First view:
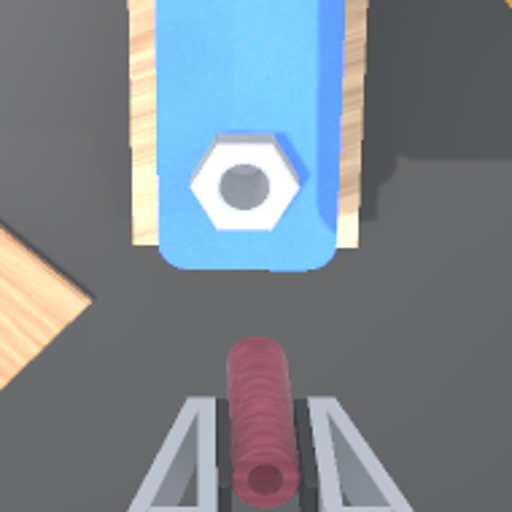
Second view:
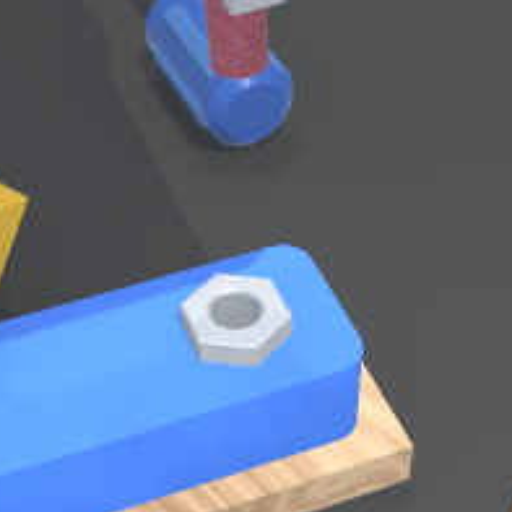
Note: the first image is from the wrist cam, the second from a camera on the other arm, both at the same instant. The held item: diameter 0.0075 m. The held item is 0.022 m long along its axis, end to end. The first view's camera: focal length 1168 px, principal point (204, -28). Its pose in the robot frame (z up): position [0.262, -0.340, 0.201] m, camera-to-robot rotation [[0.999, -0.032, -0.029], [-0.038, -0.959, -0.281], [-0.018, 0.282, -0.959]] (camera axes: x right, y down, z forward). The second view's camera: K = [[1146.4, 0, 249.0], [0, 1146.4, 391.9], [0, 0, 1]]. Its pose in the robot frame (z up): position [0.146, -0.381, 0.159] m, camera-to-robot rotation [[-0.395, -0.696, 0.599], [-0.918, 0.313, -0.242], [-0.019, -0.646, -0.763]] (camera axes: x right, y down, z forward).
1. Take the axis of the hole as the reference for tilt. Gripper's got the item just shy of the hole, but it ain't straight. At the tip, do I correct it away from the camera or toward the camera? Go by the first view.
Toward

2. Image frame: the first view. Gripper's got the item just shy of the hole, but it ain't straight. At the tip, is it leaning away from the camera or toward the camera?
Away

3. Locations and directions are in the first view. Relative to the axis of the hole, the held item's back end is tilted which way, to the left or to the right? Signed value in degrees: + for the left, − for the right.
-1

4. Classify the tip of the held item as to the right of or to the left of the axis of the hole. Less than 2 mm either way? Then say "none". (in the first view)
none
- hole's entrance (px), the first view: (244, 188)
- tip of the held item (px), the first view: (256, 362)
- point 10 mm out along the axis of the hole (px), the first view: (245, 219)
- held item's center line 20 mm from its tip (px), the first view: (264, 467)
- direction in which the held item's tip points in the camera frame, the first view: [0.00, -0.24, 0.97]
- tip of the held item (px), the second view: (239, 62)
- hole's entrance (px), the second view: (235, 308)
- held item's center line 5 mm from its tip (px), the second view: (236, 27)
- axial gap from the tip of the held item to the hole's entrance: 43.2 mm
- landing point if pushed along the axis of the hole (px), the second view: (246, 301)
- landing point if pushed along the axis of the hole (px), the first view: (250, 200)
